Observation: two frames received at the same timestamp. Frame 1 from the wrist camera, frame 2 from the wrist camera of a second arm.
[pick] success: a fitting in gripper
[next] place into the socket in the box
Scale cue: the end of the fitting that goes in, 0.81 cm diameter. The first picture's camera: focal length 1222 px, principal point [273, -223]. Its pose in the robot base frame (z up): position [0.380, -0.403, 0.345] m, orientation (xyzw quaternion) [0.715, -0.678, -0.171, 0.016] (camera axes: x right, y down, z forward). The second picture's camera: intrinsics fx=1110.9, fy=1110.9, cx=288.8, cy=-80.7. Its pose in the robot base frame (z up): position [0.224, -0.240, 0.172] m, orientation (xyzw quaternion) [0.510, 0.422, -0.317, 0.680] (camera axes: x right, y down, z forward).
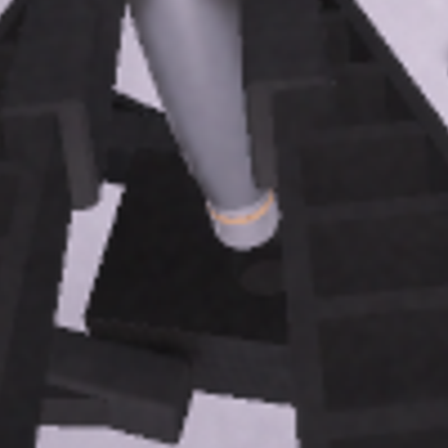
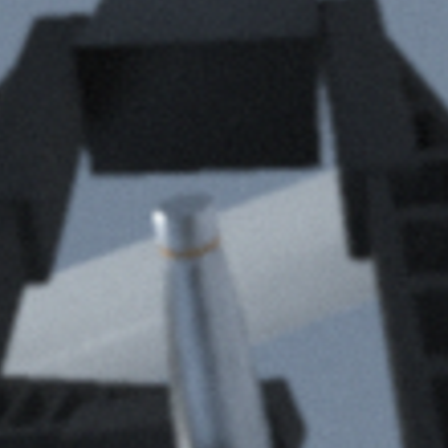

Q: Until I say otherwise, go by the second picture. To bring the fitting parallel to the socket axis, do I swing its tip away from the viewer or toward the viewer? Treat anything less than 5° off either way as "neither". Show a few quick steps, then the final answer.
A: Tip at [183, 205]
30 mm back along its center line: [218, 407]
If it were straight, that would be at [202, 392]
The difference has a component of 18.9 px toward the viewer
At about 4.88 px/mm, that's 18.9 / 4.88 = 3.9 mm
Its tail end leans asin(3.9 / 30) = 7° that way, so its tip points away from the viewer
=> toward
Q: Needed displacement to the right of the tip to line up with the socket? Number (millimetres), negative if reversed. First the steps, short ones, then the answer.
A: Tip at [183, 205], socket at [207, 89]
Gap along the axis ≈ 16.6 mm
Pushed straight in, it lands at [172, 92]
Its miss has a component of 34.9 px to the left
Scale that way ≈ 7.71 px/mm
Offset = 34.9 / 7.71 = 4.5 mm
=> 4.5
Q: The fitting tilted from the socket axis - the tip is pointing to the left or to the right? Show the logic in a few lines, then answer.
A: Tip at [183, 205]
30 mm back along its center line: [218, 407]
If it were straight, that would be at [202, 392]
The difference has a component of 14.4 px to the right
At about 7.18 px/mm, that's 14.4 / 7.18 = 2.0 mm
Its tail end leans asin(2.0 / 30) = 4° that way, so its tip points to the left
=> left
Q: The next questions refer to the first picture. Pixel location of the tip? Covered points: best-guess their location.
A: [247, 221]
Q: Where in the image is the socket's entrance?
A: [266, 262]
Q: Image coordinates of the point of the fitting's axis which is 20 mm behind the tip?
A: [216, 106]
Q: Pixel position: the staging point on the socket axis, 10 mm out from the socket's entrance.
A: [261, 219]
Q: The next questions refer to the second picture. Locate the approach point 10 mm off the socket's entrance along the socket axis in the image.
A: [213, 158]
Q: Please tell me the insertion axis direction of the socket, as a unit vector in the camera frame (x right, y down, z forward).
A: [-0.06, -0.96, -0.28]
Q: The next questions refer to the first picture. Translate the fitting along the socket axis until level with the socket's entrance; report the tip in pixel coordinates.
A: [257, 293]
